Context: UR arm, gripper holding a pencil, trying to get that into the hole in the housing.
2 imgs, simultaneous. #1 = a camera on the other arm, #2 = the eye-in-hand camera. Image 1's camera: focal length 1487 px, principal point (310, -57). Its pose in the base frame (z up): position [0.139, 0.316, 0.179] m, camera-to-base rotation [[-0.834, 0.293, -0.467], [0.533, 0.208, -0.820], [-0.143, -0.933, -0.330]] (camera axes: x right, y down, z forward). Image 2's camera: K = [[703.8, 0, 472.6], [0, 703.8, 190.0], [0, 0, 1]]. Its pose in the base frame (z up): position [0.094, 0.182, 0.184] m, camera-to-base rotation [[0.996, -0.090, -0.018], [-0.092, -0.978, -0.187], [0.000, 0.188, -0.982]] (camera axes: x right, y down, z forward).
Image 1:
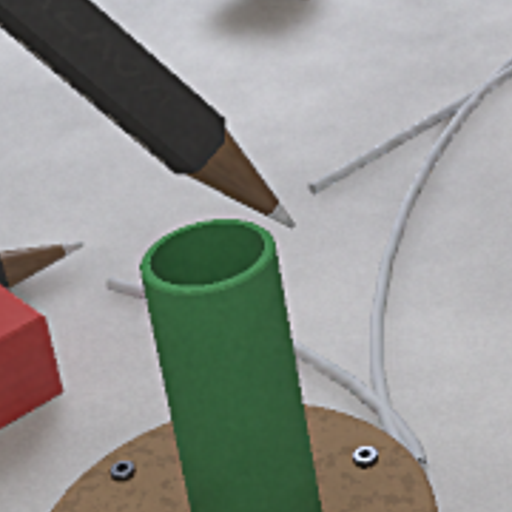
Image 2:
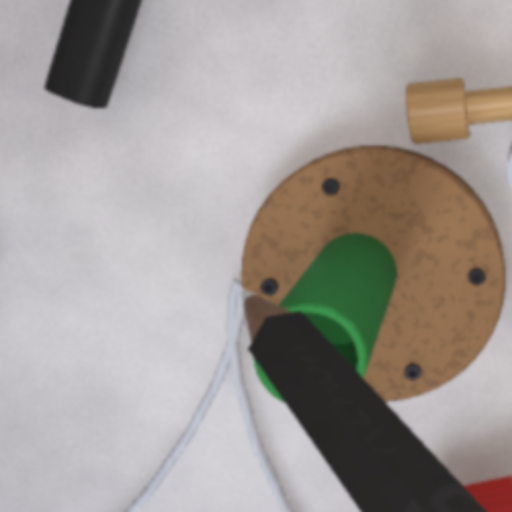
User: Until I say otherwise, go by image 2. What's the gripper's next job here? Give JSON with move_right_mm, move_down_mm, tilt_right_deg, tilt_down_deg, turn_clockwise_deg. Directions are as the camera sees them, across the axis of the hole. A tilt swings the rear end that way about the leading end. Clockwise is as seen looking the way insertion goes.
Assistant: {"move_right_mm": 8.5, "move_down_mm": 15.8, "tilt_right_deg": -34, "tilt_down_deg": -6, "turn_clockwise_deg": 0}

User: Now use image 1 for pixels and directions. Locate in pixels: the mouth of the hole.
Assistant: (207, 253)

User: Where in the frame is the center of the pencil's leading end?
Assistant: (292, 225)

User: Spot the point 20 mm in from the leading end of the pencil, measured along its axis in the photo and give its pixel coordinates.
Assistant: (198, 145)

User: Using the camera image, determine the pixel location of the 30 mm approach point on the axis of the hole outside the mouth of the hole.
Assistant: (173, 77)

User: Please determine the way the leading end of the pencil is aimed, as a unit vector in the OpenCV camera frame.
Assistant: [0.65, 0.64, 0.40]

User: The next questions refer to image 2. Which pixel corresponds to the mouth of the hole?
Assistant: (309, 358)

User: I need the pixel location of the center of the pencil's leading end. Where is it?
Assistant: (243, 292)

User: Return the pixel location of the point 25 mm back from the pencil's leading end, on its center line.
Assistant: (296, 358)

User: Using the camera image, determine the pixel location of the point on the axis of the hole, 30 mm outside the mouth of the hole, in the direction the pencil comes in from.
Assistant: (261, 446)

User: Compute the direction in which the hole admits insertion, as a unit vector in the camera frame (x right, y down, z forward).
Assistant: [0.00, -0.19, 0.98]

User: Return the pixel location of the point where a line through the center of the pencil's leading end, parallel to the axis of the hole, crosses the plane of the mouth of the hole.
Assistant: (259, 276)

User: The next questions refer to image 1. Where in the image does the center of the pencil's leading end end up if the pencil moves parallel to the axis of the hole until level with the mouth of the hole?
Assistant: (301, 277)
